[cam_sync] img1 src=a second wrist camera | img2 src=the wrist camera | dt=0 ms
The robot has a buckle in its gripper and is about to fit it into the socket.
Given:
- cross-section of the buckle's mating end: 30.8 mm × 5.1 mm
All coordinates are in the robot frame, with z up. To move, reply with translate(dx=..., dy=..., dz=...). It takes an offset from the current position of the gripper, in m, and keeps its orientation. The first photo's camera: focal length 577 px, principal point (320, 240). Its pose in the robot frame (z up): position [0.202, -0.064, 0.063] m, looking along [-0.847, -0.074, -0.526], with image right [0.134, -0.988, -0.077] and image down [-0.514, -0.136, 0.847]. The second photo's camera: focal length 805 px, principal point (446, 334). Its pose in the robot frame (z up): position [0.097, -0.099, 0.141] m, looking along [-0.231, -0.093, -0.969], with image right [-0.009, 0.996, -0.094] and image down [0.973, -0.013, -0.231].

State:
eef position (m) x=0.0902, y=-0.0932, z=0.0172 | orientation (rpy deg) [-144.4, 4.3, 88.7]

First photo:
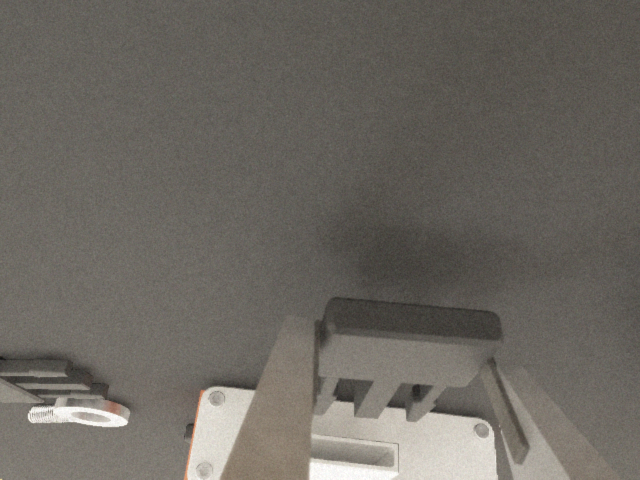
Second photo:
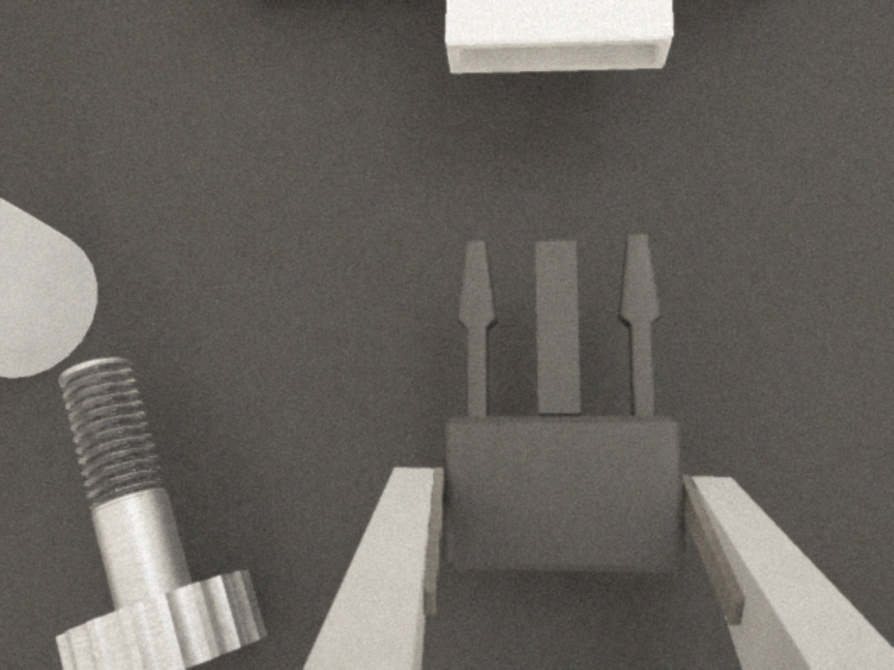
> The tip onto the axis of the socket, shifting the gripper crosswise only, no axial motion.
translate(dx=0.0000, dy=0.0000, dz=0.0050)
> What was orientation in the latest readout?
[-144.4, 4.3, 88.7]
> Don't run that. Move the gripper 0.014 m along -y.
translate(dx=0.0000, dy=-0.0140, dz=0.0000)
